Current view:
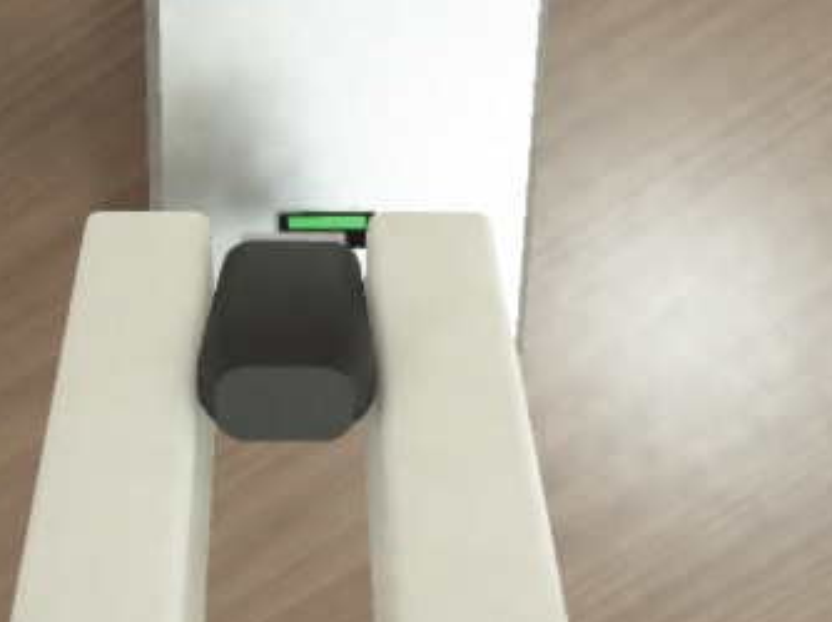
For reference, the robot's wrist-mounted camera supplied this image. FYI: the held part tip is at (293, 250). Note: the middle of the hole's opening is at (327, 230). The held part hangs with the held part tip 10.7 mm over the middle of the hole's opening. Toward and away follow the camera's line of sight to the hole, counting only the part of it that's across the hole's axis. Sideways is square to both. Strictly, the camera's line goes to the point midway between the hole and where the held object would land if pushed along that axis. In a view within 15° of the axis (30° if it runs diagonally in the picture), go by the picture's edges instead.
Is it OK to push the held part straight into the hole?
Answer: No. Swing the held part's rear end 6° right and 3° away from the camera, pivoting on its tip. Shift the held part 4.8 mm right and 2.7 mm away from the camera. Then guide it straight in.
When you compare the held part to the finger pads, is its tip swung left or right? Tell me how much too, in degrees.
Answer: 1° right
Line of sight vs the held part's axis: 14°
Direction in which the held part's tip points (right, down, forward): [0.02, -0.31, 0.95]
